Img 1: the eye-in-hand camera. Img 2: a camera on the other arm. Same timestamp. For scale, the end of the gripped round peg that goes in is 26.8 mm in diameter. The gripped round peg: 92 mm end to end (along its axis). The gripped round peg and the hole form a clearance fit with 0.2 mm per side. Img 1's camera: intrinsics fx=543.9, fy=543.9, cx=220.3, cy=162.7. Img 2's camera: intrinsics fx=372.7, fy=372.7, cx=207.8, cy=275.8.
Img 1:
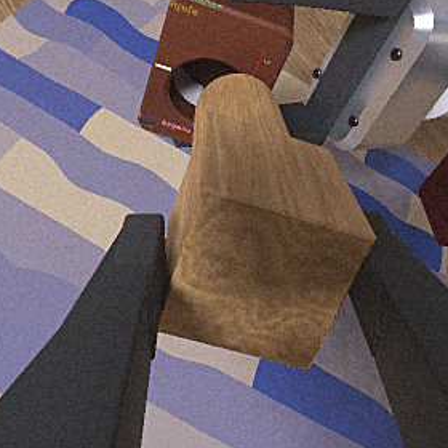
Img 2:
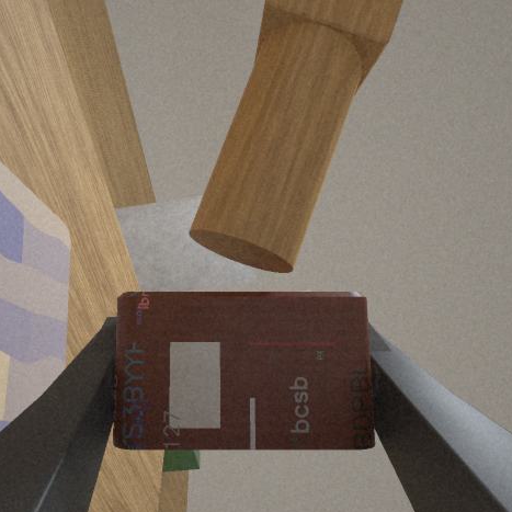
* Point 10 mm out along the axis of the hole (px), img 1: [204, 114]
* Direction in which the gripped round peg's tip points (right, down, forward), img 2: [-0.35, 0.93, -0.12]
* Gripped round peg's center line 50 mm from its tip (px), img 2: [305, 75]
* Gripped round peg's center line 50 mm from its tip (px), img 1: [245, 180]
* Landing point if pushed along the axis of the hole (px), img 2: [240, 294]
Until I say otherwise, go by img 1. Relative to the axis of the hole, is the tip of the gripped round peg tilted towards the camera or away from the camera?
Away
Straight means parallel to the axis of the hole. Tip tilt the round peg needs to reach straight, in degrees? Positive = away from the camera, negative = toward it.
-20°
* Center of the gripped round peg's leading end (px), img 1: [236, 114]
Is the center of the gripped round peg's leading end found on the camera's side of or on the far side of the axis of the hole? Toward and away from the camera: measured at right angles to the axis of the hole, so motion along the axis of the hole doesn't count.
Camera's side
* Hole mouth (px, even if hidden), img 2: [220, 297]
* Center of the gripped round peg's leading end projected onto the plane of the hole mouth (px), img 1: [239, 95]
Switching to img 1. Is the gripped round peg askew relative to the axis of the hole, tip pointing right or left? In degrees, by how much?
Left, 4°
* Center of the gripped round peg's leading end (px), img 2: [239, 252]
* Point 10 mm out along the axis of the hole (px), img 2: [220, 261]
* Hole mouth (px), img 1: [207, 96]
